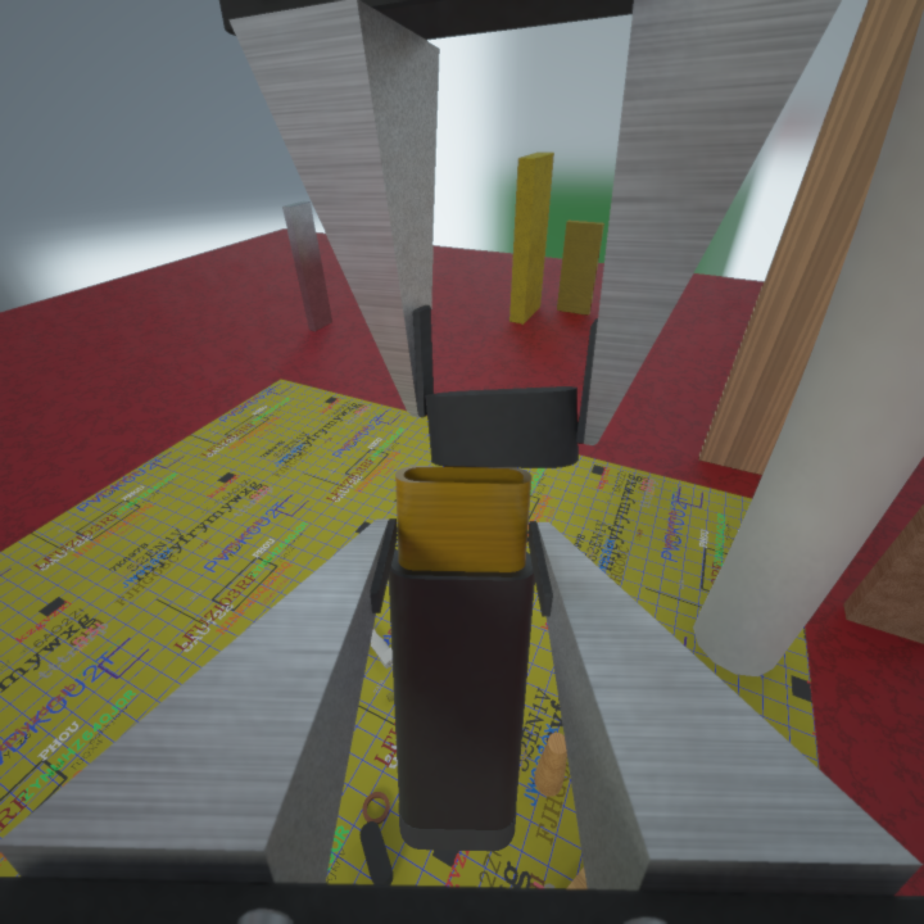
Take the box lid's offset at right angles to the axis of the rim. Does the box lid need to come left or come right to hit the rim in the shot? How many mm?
Left, 10 mm

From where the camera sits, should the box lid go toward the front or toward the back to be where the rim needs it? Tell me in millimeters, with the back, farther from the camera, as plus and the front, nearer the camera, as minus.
-2 mm

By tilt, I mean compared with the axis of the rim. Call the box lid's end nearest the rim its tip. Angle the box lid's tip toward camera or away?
away

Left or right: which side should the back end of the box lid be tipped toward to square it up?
Right
